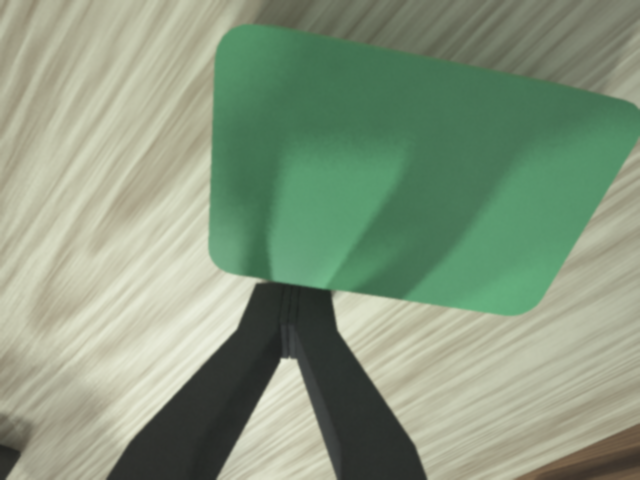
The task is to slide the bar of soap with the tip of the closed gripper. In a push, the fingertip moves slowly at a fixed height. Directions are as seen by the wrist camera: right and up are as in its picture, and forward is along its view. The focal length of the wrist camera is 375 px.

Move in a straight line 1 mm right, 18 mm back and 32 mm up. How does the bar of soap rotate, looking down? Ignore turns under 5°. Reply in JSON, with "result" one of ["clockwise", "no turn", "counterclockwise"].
{"result": "clockwise"}
